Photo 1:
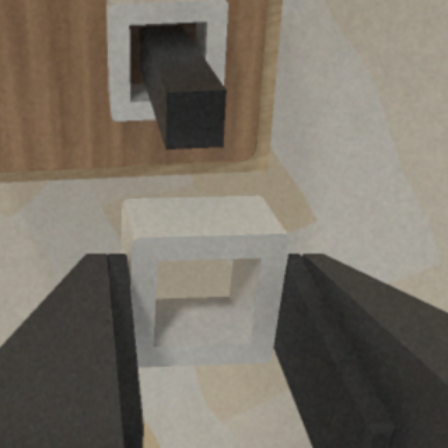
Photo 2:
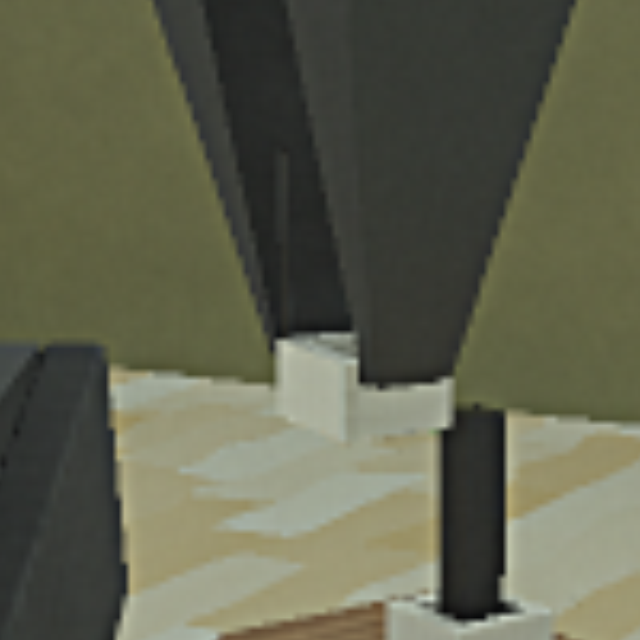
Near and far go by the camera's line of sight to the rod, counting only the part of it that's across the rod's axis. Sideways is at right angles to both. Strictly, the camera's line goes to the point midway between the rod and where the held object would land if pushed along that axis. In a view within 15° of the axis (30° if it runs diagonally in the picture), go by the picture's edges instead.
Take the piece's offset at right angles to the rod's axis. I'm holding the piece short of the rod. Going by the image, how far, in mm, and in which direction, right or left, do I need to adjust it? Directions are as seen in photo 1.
7 mm, right
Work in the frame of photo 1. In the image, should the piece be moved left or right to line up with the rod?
Right
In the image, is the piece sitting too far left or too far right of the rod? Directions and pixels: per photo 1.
Left
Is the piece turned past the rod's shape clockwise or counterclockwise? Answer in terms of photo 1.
clockwise
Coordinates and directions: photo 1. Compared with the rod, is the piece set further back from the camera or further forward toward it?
Further back
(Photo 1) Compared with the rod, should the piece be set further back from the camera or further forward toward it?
Further forward
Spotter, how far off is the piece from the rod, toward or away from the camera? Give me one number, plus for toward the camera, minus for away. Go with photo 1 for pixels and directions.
-17 mm
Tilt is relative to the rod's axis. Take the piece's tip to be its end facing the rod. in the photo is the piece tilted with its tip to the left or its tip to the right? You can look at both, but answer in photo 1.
left
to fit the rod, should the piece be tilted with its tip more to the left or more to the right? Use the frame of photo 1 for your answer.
right
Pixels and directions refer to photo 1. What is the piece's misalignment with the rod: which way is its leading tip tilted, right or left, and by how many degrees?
Left, 2 degrees
